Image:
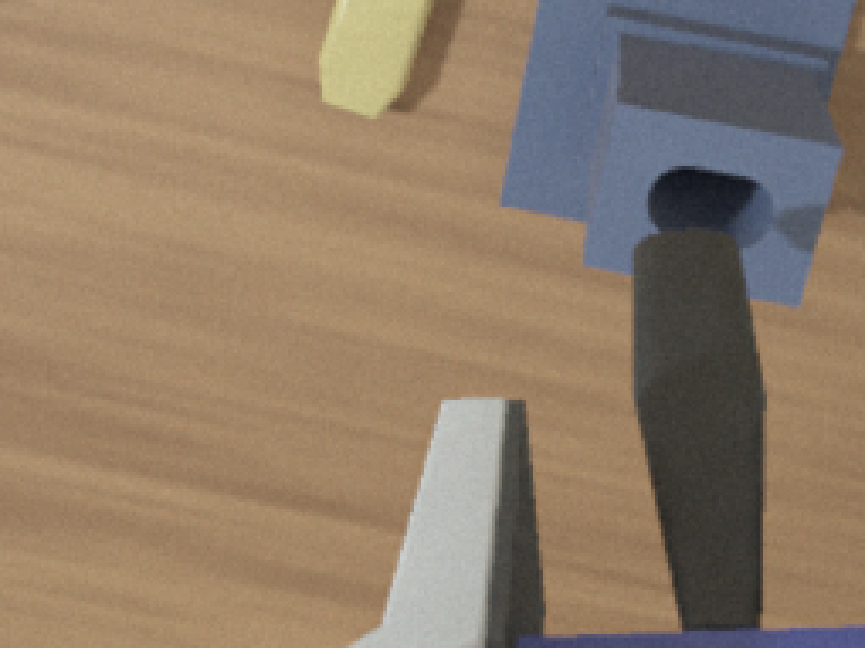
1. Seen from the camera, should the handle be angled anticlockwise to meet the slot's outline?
No
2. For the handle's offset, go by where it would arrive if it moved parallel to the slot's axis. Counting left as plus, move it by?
-4 mm
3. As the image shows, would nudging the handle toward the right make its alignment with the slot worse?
No
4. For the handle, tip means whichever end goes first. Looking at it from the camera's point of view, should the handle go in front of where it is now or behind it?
behind
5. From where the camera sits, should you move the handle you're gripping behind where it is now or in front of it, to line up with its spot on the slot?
Behind
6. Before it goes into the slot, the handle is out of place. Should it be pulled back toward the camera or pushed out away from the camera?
Pushed out
